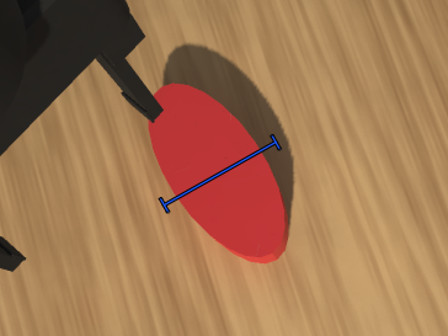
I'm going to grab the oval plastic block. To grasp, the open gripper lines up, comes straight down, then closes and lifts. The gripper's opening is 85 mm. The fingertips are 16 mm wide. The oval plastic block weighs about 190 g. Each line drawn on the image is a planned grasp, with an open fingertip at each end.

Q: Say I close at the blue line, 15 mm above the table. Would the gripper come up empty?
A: No.
